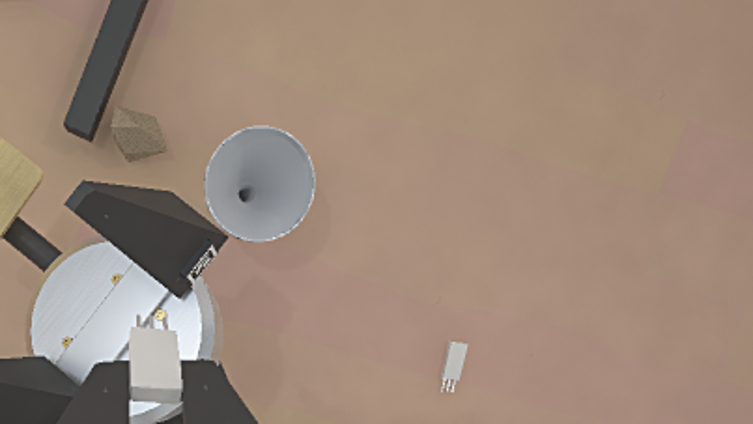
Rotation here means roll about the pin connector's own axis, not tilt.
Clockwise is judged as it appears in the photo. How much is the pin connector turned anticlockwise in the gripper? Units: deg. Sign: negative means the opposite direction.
-8
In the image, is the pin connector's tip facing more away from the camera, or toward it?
Away
